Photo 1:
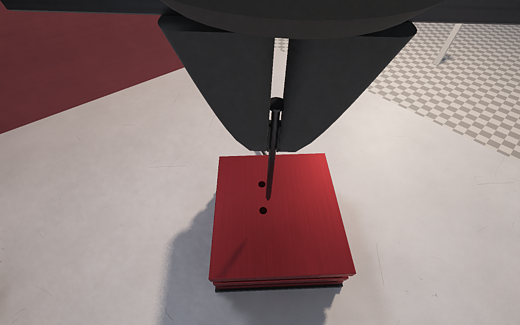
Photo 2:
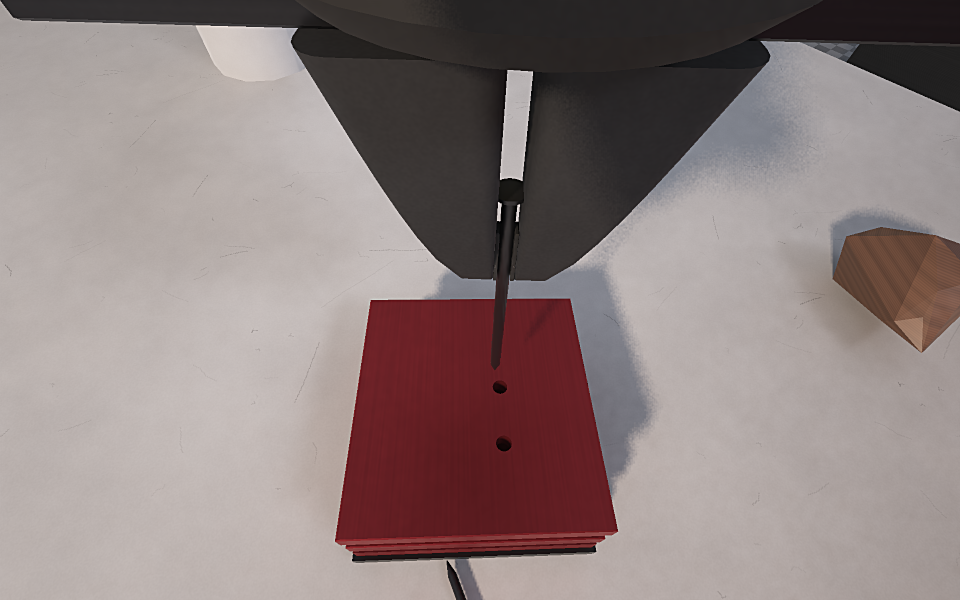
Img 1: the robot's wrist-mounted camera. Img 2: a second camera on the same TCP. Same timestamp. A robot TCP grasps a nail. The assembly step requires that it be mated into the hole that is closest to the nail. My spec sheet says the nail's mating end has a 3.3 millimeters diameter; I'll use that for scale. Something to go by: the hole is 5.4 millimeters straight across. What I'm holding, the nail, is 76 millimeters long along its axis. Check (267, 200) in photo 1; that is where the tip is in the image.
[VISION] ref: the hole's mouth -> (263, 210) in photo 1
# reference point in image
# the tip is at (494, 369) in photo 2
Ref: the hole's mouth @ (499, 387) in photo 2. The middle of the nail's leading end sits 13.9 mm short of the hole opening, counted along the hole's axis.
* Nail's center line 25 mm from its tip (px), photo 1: (269, 179)
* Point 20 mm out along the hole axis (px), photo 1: (263, 196)
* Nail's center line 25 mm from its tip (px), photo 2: (498, 329)
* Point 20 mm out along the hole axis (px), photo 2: (504, 360)
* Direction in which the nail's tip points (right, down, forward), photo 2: [-0.02, 0.60, 0.80]
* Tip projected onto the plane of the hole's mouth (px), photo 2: (492, 387)
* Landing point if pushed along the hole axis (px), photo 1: (267, 210)

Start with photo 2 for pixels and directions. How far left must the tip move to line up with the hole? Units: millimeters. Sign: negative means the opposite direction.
-2.8

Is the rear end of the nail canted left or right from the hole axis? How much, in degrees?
1° left

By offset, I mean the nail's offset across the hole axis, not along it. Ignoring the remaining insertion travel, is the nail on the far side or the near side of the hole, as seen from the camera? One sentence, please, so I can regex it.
It is on the near side.

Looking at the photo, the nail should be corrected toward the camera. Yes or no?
No
